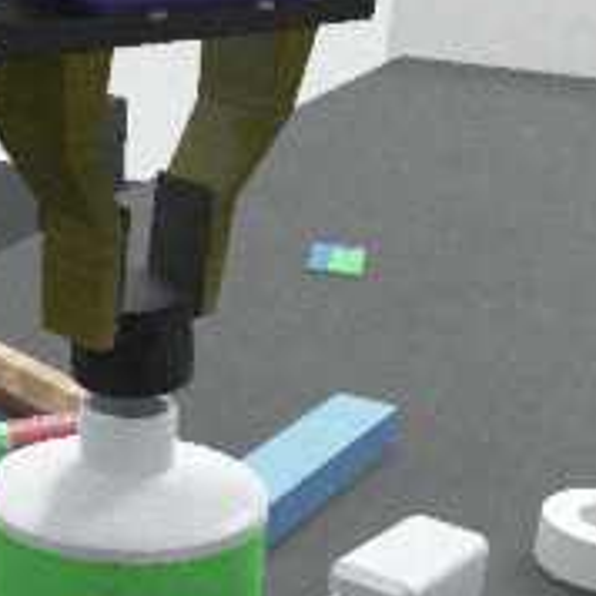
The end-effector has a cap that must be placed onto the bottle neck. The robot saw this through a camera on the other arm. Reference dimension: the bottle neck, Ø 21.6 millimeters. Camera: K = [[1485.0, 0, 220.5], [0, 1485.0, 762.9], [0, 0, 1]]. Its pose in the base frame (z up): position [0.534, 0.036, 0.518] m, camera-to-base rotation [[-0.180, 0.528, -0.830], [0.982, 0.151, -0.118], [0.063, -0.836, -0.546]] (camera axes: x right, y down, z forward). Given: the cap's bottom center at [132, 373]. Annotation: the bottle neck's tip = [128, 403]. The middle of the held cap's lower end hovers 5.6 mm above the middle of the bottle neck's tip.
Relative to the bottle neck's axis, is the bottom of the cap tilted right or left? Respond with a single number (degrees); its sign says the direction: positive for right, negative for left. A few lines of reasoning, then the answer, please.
Bottom at [132, 373]
10 mm back along its center line: [131, 329]
If it were straight, that would be at [134, 328]
The difference has a component of 3.1 px left
At about 4.61 px/mm, that's 3.1 / 4.61 = 0.7 mm
Its top leans asin(0.7 / 10) = 4° that way, so its bottom points right
=> 4
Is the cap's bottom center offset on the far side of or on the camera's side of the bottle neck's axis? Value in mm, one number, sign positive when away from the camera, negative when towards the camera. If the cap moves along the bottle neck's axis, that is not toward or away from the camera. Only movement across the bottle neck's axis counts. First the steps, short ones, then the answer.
Bottom at [132, 373], bottle neck at [128, 403]
Gap along the axis ≈ 5.6 mm
Pushed straight on, it lands at [132, 397]
Its miss has a component of 6.2 px away from the camera
Scale that way ≈ 1.55 px/mm
Offset = 6.2 / 1.55 = 4.0 mm
=> 4.0
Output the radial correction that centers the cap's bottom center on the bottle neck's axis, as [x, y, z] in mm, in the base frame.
[4.0, 0.2, 0.0]
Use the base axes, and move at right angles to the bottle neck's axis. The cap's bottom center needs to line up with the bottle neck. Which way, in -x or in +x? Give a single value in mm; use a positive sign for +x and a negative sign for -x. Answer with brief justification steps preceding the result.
Move right ≈ -0.7 mm, along [-0.22, 0.98, 0.00]
Move away from the camera ≈ -4.0 mm, along [-0.98, -0.22, 0.00]
x: -0.7 × -0.22 + -4.0 × -0.98 = 4.1 mm
=> 4.1
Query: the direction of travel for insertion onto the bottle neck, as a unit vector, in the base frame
[0.00, 0.00, -1.00]
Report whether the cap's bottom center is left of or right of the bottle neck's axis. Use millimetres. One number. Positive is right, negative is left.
0.7
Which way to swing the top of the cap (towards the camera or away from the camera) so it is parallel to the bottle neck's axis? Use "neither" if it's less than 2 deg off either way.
away
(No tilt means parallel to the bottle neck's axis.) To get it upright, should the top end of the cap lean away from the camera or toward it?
away
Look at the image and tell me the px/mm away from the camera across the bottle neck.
1.6
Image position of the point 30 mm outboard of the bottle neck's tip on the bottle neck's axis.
[132, 265]
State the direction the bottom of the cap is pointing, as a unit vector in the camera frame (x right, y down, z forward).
[0.00, 0.79, 0.62]
